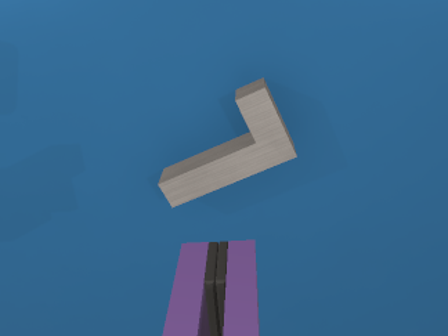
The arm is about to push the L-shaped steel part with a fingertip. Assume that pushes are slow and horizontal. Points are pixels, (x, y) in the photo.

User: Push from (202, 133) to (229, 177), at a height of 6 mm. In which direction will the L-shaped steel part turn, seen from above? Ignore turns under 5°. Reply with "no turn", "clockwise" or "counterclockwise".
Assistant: counterclockwise
